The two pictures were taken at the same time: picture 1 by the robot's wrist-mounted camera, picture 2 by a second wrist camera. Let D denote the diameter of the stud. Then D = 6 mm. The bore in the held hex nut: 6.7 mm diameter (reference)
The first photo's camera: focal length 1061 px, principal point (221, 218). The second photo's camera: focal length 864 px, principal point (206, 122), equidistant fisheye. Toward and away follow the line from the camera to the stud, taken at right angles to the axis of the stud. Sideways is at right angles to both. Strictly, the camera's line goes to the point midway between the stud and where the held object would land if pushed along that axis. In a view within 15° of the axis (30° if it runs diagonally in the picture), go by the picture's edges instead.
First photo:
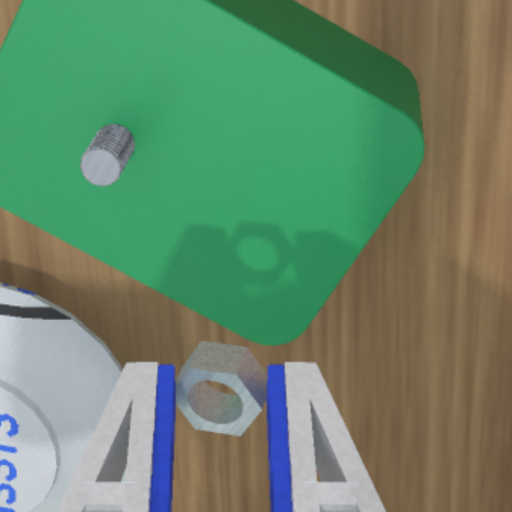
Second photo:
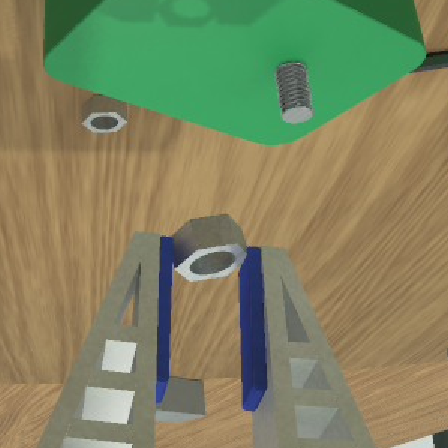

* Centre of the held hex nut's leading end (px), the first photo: (226, 373)
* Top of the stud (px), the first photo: (100, 167)
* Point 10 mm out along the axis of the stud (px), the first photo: (82, 197)
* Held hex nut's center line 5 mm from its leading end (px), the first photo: (215, 401)
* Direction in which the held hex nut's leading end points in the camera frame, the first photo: [0.27, -0.55, 0.79]
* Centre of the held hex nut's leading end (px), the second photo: (204, 232)
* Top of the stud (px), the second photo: (297, 115)
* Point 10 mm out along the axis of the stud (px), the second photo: (304, 166)
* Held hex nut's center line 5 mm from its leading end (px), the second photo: (212, 262)
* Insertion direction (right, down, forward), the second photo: [-0.08, -0.87, 0.48]
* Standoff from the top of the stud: 28 mm
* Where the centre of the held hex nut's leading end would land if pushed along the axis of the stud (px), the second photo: (191, 70)
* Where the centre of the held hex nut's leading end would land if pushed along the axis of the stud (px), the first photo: (251, 263)
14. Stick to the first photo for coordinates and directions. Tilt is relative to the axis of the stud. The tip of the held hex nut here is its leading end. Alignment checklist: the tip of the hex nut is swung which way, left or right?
right
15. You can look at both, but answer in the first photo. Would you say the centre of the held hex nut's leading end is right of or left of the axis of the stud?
Right
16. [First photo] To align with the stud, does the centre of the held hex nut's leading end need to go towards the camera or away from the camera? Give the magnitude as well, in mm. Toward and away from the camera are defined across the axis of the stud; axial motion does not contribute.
5 mm towards
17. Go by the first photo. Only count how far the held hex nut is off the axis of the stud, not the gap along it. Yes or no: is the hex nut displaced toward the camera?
No
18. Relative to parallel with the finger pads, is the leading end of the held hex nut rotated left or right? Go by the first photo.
Right
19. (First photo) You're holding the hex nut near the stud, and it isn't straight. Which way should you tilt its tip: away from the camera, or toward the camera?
away
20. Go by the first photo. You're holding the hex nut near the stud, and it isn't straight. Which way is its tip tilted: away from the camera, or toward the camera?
toward
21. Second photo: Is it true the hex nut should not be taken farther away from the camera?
No
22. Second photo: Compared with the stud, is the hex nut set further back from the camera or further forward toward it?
Further forward
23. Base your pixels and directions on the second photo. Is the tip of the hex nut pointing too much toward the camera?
No
